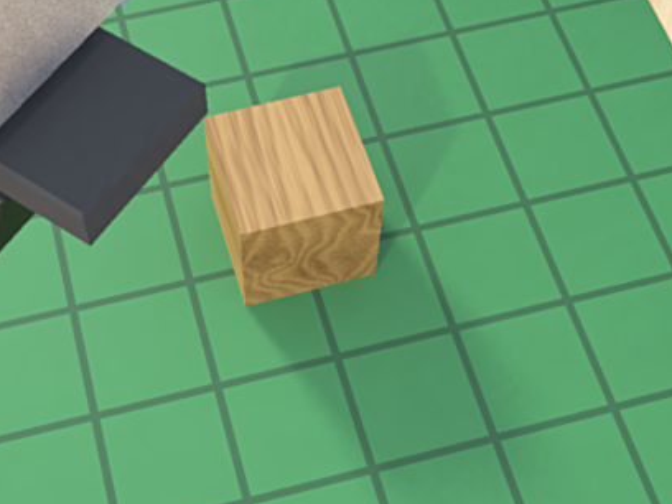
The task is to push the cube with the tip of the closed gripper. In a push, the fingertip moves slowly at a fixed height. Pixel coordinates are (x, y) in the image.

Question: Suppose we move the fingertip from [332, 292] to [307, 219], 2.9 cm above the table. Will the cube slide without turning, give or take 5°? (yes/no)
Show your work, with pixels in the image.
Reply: In the image, it goes mostly up.
The center of mass is at [292, 198]. Projected to the push's height, it's at [291, 176].
The push's line passes through the center of mass.
Pushing up, through the center of mass, slides it with almost no turn.
Answer: yes
